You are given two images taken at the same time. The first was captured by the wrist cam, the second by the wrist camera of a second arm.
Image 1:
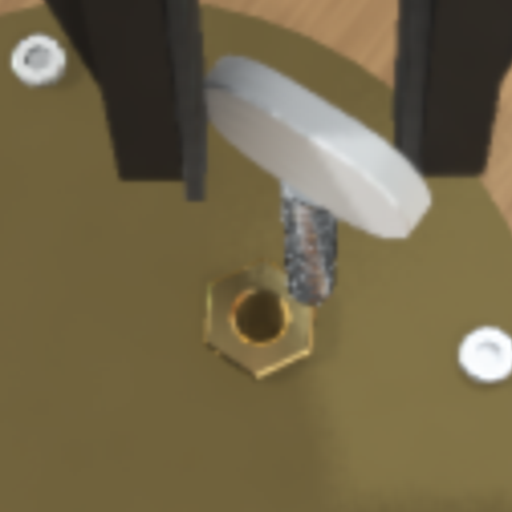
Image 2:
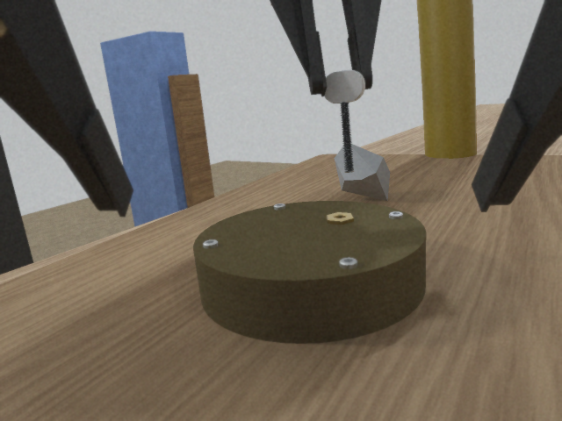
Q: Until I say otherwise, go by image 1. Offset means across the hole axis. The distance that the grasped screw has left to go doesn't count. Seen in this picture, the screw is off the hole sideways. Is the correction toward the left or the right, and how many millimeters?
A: Toward the left, 6 mm

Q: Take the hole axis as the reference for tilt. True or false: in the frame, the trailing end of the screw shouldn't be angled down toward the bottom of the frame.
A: False
